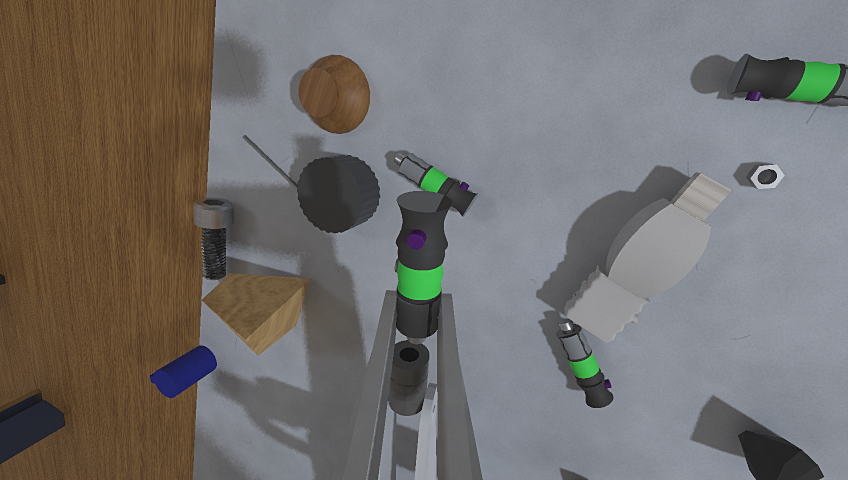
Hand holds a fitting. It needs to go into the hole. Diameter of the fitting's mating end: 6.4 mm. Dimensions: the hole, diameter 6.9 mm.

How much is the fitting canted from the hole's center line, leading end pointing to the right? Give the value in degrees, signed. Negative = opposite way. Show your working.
Leading end at (416, 337)
30 mm back along its center line: (420, 260)
If it were straight, that would be at (420, 259)
The difference has a component of 0.0 px to the right
At about 3.41 px/mm, that's 0.0 / 3.41 = 0.0 mm
Its rear end leans asin(0.0 / 30) = 0° that way
Final answer: 0

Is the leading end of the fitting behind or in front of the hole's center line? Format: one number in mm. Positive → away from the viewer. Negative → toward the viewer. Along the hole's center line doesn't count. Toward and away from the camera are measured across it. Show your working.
Leading end at (416, 337), hole at (409, 354)
Gap along the axis ≈ 10.3 mm
Pushed straight in, it lands at (414, 360)
Its miss has a component of 5.7 px toward the viewer
Scale that way ≈ 2.15 px/mm
Offset = 5.7 / 2.15 = 2.7 mm
Final answer: -2.7

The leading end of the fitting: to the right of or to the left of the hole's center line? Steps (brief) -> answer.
Leading end at (416, 337), hole at (409, 354)
Gap along the axis ≈ 10.3 mm
Pushed straight in, it lands at (414, 360)
Its miss has a component of 6.0 px to the right
Scale that way ≈ 2.88 px/mm
Offset = 6.0 / 2.88 = 2.1 mm
Final answer: right
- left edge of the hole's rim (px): (399, 353)
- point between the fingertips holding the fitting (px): (418, 304)
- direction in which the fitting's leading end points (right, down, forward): [-0.05, 0.88, 0.48]
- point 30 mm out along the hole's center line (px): (412, 283)
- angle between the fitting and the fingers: 89°
